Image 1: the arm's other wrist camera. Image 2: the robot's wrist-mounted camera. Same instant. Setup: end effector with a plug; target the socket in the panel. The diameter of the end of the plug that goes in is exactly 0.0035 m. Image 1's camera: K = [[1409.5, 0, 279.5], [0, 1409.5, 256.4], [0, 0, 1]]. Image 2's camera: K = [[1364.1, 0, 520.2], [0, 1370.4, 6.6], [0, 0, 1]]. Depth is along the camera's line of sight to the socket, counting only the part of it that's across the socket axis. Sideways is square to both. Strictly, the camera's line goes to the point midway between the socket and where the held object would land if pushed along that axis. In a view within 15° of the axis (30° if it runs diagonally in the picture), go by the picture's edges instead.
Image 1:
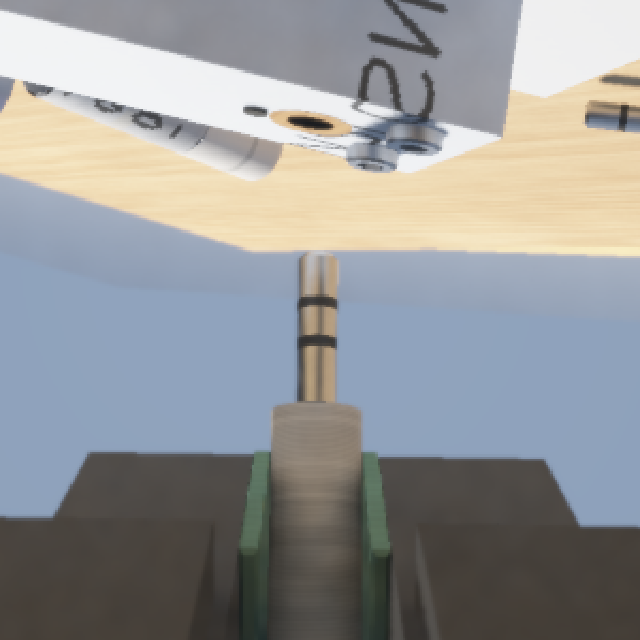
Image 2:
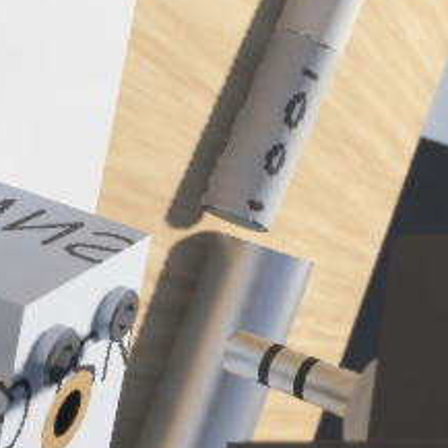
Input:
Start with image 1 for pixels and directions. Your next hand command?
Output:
Swing the plug's back end 8.1° left and 9.6° to the far side, pivoting on its tip. Shift the plug 2.4 mm left and 10.0 mm to the near side. Then push it straight in.
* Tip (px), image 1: [317, 255]
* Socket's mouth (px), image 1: [310, 122]
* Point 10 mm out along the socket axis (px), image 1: [290, 241]
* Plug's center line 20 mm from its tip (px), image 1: [315, 482]
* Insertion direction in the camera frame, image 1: [0.16, -0.97, 0.15]
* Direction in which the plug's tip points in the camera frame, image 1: [0.02, -0.95, 0.31]
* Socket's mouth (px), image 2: [67, 412]
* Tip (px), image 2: [230, 348]
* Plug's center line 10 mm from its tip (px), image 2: [328, 386]
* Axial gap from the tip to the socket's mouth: 9.1 mm
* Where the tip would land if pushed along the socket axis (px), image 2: [135, 314]
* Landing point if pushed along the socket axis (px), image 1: [334, 154]
